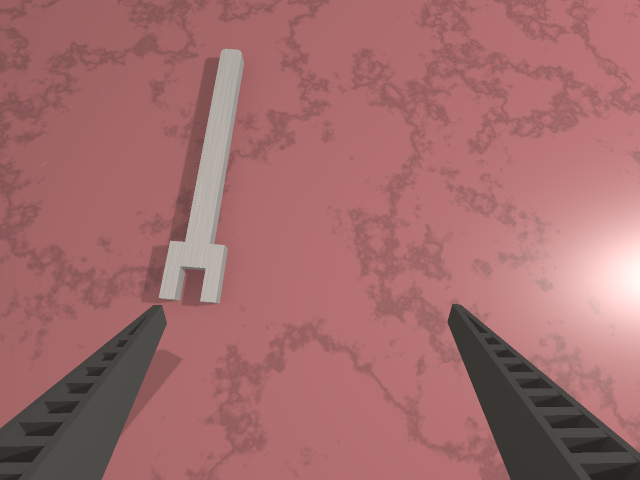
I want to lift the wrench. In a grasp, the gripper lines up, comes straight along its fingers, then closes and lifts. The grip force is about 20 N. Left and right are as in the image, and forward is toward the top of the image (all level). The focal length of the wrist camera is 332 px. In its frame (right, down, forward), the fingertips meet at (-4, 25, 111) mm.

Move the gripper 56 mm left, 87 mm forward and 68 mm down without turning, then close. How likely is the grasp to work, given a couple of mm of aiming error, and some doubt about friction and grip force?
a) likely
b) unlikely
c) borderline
b

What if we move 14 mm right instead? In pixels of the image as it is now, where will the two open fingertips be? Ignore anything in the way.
(207, 314) and (490, 313)

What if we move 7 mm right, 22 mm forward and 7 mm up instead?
(184, 242) and (471, 243)
